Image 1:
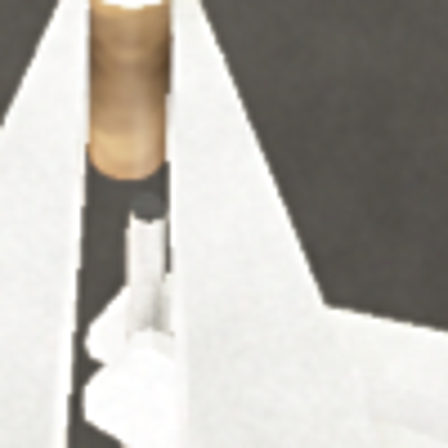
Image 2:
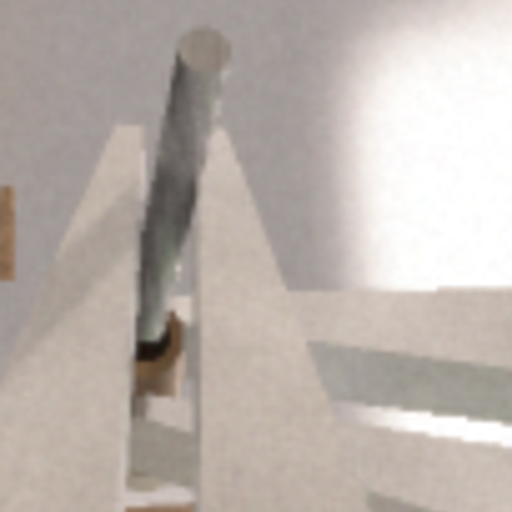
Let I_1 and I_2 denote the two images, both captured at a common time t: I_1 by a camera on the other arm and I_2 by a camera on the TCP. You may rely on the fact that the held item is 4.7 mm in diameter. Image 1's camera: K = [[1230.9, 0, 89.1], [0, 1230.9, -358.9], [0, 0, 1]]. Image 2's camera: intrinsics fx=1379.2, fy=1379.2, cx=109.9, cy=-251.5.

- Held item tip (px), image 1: x=148, y=207
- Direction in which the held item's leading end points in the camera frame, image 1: [0.01, -0.93, -0.36]
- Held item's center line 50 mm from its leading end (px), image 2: x=198, y=79
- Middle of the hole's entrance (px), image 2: x=145, y=336
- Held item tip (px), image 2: x=145, y=321
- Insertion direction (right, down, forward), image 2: [0.01, 0.72, 0.69]
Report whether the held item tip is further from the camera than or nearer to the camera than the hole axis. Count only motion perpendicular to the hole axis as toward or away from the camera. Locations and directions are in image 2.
Nearer
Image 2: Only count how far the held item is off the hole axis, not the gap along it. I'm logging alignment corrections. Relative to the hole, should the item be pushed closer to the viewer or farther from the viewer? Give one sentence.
It should be pushed farther from the viewer.
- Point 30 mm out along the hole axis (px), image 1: x=123, y=310
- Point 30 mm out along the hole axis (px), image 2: x=146, y=214
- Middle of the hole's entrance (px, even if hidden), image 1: x=127, y=146
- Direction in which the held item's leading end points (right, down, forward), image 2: [-0.08, 0.72, 0.69]
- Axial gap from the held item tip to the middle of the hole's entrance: 10.3 mm
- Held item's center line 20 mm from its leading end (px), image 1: x=144, y=326
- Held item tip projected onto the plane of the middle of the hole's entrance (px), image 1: x=150, y=148
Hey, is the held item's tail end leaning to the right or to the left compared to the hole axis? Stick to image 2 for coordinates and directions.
Right
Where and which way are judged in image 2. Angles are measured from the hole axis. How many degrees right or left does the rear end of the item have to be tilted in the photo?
5° left.
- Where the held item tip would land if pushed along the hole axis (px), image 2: x=144, y=359
